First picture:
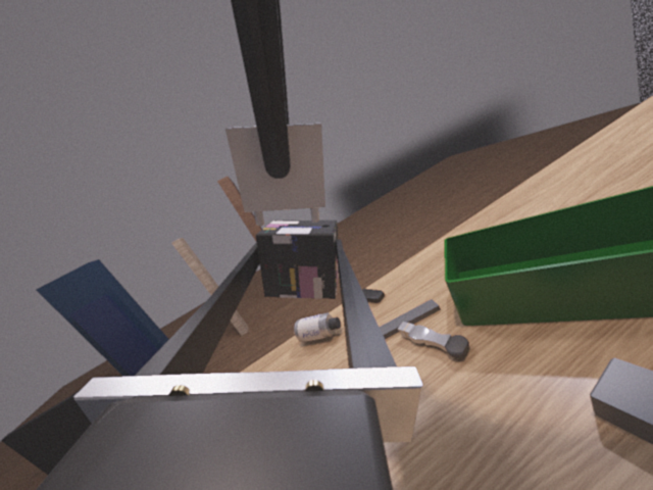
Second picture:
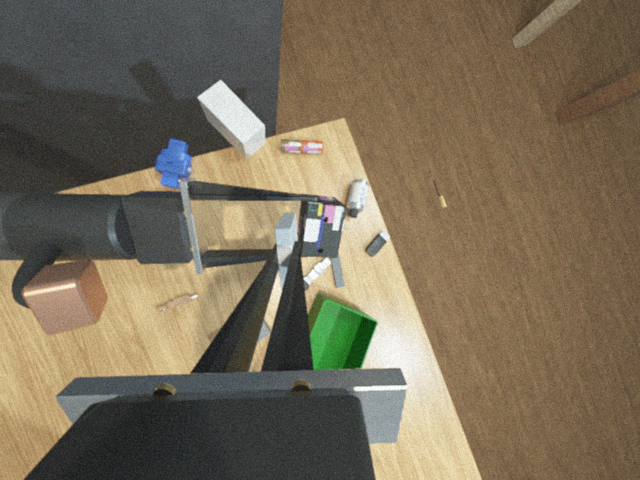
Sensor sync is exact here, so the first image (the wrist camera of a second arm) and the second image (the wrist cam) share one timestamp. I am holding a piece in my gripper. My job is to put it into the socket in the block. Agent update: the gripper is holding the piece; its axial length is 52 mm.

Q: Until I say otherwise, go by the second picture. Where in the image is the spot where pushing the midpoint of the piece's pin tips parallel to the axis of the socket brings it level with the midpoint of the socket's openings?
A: (291,230)

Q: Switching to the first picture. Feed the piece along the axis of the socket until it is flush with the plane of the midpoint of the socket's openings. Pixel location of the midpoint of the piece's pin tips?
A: (289,239)

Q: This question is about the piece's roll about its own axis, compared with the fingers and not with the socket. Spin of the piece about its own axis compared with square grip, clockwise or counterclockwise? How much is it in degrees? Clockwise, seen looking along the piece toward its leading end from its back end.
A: 0°

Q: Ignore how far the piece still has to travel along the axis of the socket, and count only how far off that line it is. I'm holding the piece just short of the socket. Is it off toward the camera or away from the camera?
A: It's off toward the camera.

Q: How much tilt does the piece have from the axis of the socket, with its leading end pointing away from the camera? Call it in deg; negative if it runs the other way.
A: 9

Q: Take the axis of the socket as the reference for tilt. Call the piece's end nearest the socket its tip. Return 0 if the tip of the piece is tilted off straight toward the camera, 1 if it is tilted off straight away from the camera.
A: 1

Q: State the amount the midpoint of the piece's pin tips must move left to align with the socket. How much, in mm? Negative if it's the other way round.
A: -10.1

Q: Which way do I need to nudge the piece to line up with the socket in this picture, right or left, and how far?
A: Right, 10.1 mm

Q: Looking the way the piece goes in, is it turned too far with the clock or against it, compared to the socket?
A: Against it

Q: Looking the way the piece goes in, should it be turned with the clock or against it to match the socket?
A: With it

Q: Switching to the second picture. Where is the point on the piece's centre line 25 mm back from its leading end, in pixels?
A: (289,245)

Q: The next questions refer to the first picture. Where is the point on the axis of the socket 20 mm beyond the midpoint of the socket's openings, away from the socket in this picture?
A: (301,198)

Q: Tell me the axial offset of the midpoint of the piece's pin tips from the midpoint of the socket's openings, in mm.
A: 10.4

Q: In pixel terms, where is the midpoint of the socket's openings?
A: (303,226)

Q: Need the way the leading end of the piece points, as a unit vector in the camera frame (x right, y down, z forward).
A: [0.04, 0.87, 0.49]

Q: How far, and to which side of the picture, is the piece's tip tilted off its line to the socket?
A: 2° to the right

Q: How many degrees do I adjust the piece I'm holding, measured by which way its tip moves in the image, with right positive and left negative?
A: -2°

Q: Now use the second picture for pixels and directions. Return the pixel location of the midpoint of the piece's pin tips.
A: (292,234)

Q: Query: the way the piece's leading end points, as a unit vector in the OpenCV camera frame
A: [-0.02, -0.37, 0.93]

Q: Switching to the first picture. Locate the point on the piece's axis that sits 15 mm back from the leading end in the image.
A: (285,198)

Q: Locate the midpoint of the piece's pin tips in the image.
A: (288,222)

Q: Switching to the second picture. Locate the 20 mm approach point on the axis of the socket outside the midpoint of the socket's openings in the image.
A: (327,243)

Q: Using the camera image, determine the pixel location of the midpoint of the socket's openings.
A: (323,235)

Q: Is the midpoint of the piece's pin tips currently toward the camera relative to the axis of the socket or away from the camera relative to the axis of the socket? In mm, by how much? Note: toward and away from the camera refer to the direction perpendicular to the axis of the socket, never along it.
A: 16.2 mm toward

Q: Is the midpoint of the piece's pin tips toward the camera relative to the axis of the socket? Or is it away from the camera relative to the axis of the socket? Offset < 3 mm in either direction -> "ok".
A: toward
